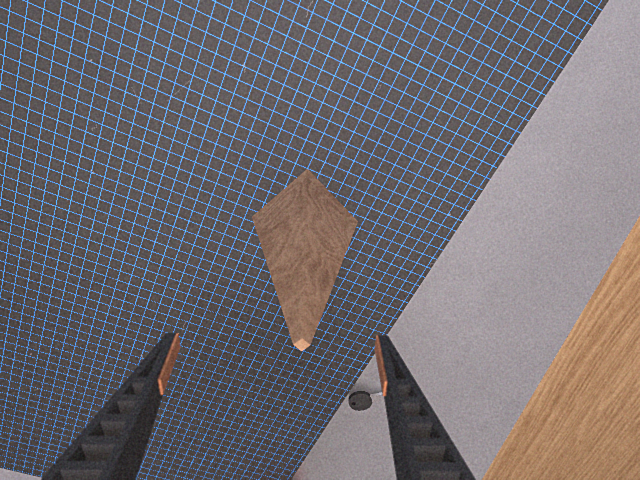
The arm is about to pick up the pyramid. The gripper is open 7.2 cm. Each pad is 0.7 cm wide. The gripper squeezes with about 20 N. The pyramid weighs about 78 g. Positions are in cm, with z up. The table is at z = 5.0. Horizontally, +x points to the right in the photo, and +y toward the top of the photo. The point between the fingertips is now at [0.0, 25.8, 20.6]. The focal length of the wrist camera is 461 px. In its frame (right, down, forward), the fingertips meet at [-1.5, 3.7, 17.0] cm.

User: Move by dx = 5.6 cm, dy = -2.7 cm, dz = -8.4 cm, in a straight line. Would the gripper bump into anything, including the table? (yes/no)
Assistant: yes

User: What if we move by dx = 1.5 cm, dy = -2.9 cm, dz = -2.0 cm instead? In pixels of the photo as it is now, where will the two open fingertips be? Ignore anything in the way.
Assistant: [235, 360] and [399, 362]

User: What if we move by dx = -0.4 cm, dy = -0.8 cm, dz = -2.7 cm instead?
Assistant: [188, 311] and [356, 313]

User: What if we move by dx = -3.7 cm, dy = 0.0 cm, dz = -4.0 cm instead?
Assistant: [118, 279] and [281, 282]

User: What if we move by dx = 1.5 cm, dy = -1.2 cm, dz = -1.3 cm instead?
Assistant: [230, 341] and [406, 343]

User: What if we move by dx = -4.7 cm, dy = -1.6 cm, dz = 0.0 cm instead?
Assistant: [62, 373] and [251, 374]
